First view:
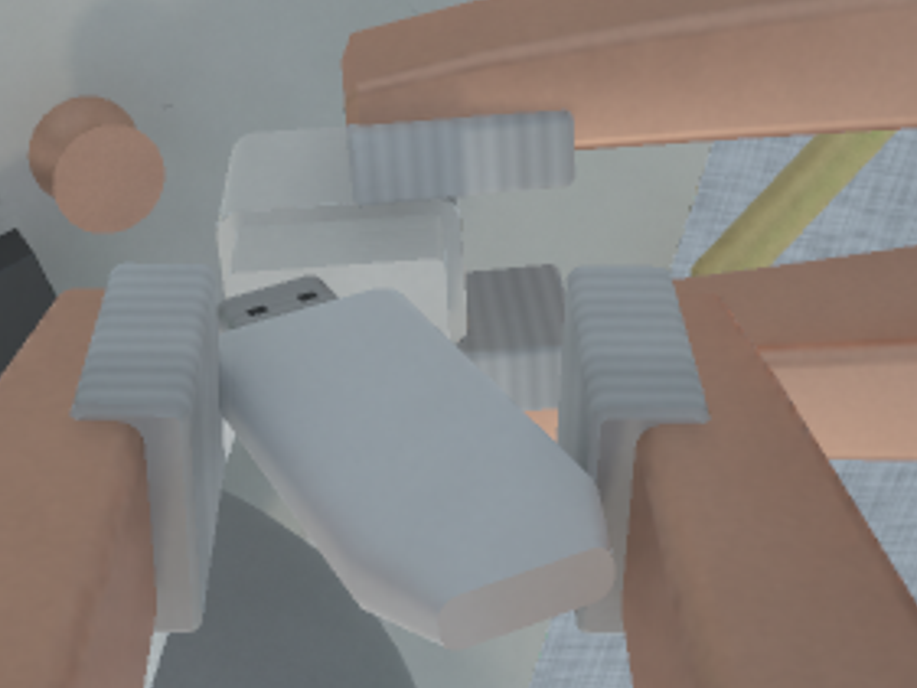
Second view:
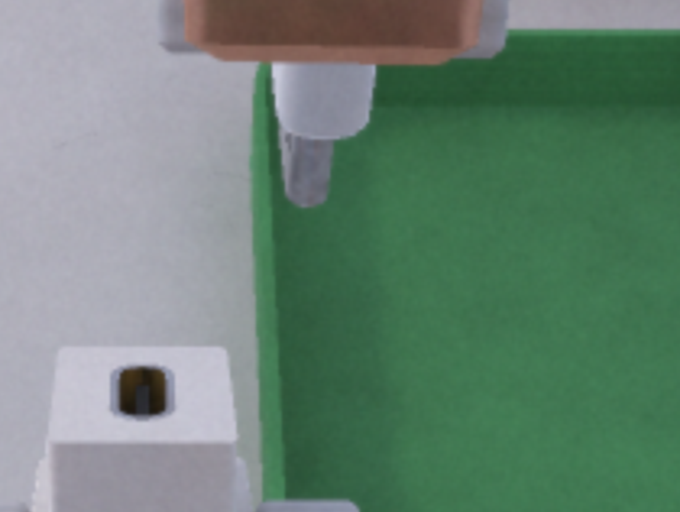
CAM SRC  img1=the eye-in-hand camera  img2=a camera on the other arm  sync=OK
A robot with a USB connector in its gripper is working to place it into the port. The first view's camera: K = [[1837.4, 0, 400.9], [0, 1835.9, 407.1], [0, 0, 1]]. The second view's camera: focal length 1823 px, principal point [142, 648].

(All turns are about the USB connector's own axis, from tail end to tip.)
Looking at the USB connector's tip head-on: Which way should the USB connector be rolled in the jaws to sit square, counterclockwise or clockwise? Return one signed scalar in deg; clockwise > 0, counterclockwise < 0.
-7.1

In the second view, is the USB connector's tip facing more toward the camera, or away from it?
away

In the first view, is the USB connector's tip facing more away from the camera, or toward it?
away

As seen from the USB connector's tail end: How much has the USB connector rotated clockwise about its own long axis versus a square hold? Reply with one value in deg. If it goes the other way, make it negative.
-7.1
